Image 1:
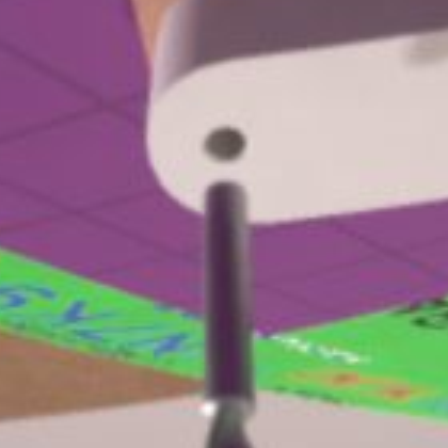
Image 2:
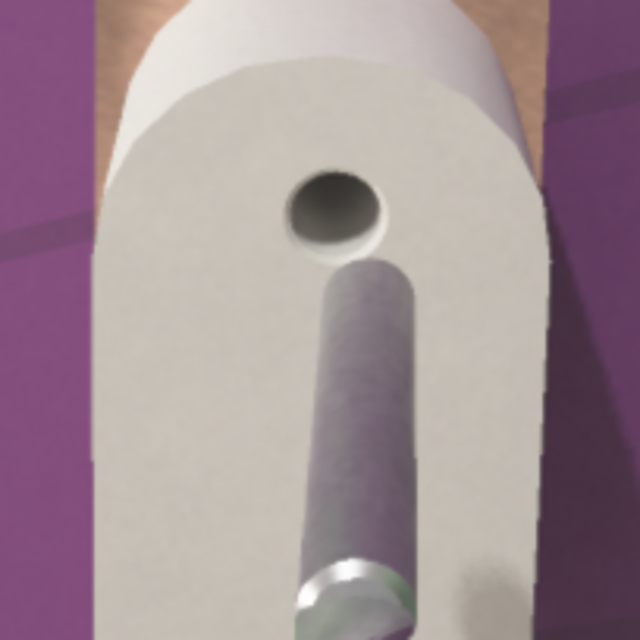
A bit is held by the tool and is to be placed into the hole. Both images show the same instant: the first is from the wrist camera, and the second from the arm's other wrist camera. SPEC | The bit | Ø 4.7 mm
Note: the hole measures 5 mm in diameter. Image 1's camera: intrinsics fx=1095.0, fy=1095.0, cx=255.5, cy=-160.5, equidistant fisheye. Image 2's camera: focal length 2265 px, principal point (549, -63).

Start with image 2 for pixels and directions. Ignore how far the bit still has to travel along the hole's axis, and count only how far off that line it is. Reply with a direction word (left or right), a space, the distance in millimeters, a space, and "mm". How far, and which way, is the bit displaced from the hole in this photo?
right 1.5 mm

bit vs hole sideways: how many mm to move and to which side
1.5 mm, left

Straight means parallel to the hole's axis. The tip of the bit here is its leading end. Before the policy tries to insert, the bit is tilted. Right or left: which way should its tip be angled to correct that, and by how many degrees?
Left, 2.4 degrees
